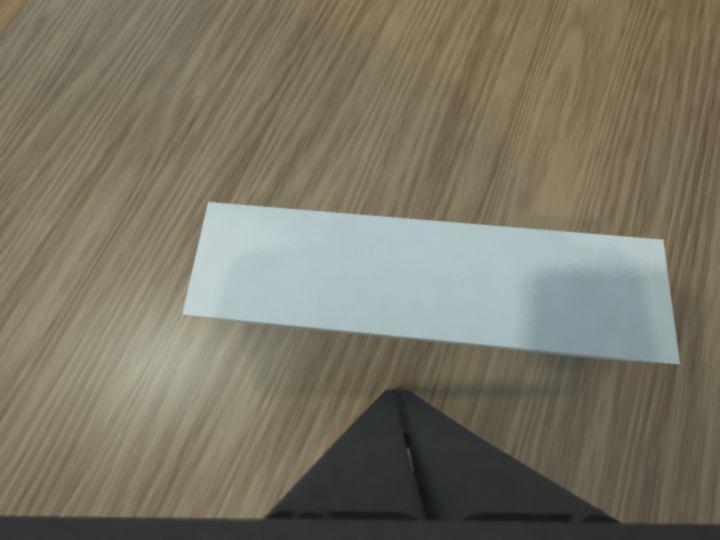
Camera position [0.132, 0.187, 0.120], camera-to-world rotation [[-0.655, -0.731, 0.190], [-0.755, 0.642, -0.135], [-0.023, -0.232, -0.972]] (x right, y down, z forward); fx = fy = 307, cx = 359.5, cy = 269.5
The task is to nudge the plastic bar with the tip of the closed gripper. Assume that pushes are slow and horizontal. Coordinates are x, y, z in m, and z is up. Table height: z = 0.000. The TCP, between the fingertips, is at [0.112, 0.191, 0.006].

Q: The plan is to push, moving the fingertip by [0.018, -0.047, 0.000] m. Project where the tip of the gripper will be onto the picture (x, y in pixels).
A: [456, 270]

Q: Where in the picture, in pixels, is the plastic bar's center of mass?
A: [417, 285]

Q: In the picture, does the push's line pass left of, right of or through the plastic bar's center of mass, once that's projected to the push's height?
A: Right of it

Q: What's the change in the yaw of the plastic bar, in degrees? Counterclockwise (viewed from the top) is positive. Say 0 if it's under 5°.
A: 22
